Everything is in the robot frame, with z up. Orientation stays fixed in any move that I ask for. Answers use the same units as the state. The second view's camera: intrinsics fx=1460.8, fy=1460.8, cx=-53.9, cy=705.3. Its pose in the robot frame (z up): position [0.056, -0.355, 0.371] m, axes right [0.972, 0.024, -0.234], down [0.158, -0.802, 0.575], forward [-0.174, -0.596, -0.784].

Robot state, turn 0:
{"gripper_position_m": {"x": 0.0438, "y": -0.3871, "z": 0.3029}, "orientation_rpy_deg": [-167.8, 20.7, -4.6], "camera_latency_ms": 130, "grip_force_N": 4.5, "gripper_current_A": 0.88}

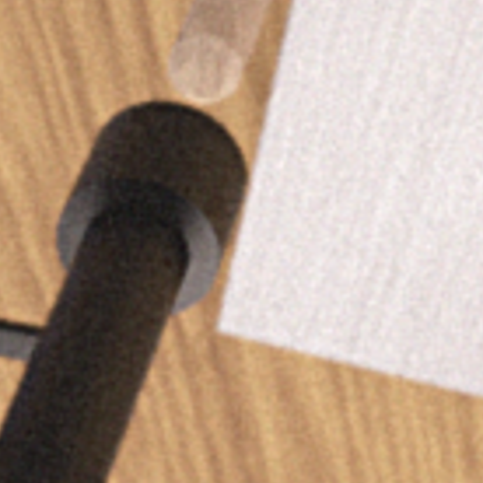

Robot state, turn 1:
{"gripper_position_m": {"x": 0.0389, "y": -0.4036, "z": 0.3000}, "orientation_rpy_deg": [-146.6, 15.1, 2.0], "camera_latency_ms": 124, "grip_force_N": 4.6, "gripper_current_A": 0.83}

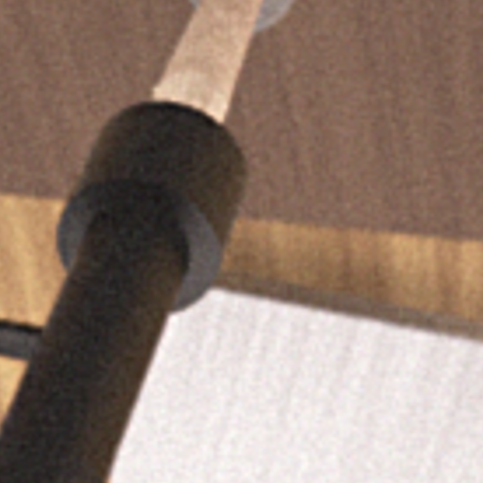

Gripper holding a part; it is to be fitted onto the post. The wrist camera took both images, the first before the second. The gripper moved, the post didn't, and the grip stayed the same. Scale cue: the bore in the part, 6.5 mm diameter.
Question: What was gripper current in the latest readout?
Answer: 0.83 A
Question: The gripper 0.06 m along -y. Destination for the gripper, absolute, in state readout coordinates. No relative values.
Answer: {"x": 0.0389, "y": -0.4636, "z": 0.3000}
